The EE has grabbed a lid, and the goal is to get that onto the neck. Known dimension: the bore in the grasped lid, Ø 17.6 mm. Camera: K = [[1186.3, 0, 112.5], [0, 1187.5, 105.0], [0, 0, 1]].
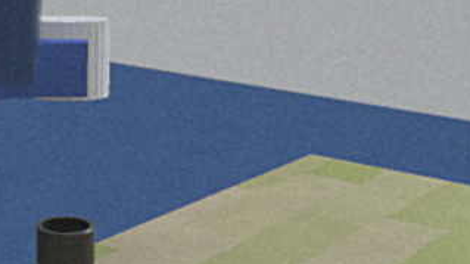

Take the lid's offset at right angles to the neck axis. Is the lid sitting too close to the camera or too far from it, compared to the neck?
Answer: Too close

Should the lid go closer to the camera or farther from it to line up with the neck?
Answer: Farther

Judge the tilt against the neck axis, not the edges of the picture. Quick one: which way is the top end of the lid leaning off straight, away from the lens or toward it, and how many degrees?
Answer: Away from the lens, 4.9°

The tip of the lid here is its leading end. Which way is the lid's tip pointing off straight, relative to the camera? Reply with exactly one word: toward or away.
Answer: toward
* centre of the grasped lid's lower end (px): x=66, y=94
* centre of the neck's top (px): x=65, y=224
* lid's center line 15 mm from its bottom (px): x=66, y=41
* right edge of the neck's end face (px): x=95, y=224
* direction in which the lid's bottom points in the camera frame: [-0.01, 0.99, 0.14]
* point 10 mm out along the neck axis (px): x=65, y=191
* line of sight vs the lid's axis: 82.3 deg
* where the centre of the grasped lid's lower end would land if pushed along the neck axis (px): x=65, y=229
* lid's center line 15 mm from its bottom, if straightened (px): x=66, y=41
